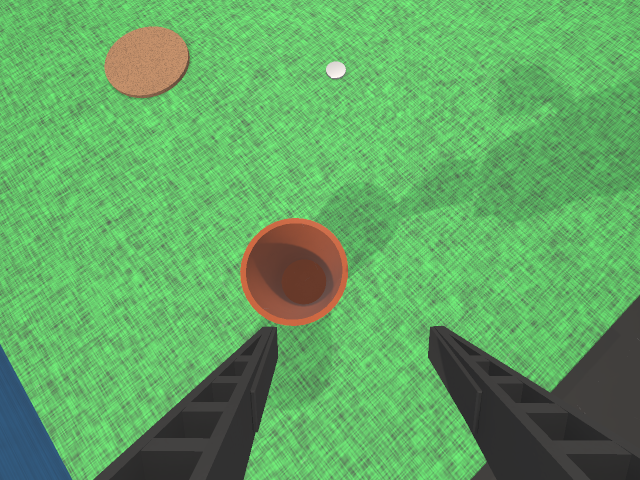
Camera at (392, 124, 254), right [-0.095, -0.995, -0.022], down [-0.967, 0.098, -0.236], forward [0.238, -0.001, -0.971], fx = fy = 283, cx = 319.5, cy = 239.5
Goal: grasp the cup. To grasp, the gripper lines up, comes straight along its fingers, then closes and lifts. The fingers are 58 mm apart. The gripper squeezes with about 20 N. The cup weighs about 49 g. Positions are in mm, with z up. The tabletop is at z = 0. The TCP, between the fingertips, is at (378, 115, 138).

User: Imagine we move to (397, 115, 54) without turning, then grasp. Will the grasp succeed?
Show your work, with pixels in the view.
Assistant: Open fingertips: (295, 299) and (379, 298)
Their height above the table: 54 mm
Way in: a finger hits the cup at (289, 325).
Answer: No.
